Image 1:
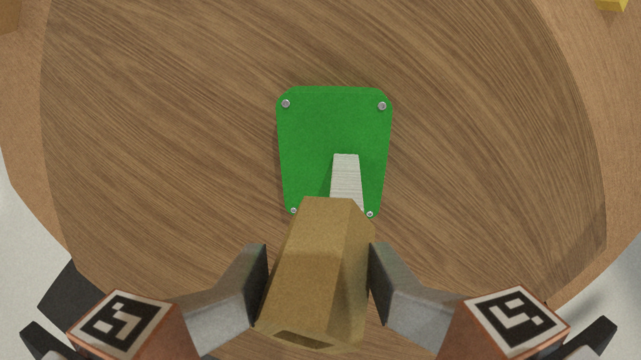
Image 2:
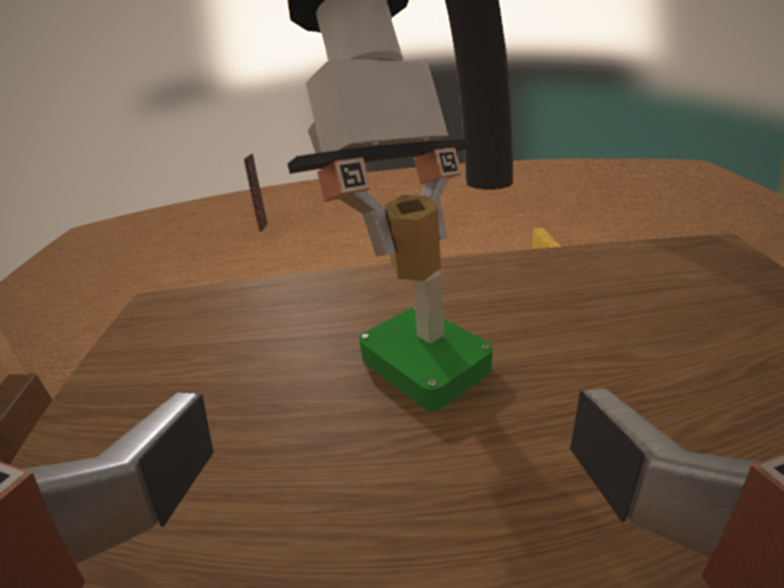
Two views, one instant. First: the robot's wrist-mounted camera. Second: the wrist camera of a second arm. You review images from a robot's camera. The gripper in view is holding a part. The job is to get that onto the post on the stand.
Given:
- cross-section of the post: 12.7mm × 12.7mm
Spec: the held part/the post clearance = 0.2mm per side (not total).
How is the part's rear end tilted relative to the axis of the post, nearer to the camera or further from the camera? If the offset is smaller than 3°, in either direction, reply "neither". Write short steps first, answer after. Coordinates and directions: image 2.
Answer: If it were straight, the part would be seen about 63° from end-on
It's seen about 52° from end-on
Its rear end leans 63 - 52 = 11° nearer to the camera, so its leading end points further from the camera
Final answer: Nearer

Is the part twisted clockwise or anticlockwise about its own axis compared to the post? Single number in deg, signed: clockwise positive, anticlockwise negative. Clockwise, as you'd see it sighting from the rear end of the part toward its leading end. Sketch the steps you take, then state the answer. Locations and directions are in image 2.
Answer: Across its leading end, its midline runs from (394, 271) to (436, 261)
Matched to the post, that would run from (399, 276) to (431, 256)
So it's rolled about 24° clockwise
Final answer: 24

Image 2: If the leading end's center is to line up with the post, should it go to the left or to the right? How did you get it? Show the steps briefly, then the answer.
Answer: Leading end at (415, 266), post at (426, 271)
Gap along the axis ≈ 4.1 mm
Pushed straight on, it lands at (416, 272)
Its miss has a component of 10.5 px to the left
Scale that way ≈ 1.71 px/mm
Offset = 10.5 / 1.71 = 6.1 mm
Final answer: Right
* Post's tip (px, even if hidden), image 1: (345, 225)
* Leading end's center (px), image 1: (331, 224)
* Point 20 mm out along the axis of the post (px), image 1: (344, 269)
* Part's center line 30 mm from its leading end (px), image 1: (311, 307)
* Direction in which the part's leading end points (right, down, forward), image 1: [0.22, -0.64, 0.74]
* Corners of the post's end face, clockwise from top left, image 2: (414, 272), (427, 266), (439, 271), (426, 277)
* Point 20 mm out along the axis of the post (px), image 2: (424, 240)
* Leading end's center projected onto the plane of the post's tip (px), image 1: (332, 216)

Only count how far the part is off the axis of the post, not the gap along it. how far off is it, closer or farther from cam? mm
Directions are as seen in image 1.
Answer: closer, 4.0 mm

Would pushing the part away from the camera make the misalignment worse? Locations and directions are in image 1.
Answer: No
